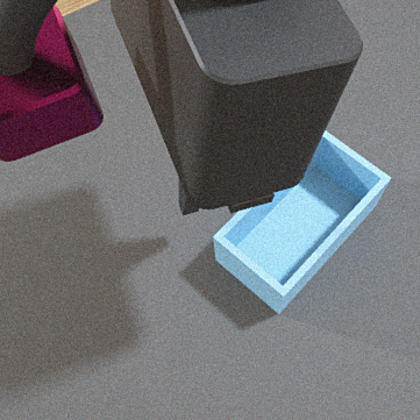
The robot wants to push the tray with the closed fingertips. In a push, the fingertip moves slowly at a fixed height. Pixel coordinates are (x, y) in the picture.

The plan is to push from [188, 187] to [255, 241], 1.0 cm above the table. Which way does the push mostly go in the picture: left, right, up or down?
right

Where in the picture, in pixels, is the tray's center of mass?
[300, 223]

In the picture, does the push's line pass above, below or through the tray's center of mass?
Below it

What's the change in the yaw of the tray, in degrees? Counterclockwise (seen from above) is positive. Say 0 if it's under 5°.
20
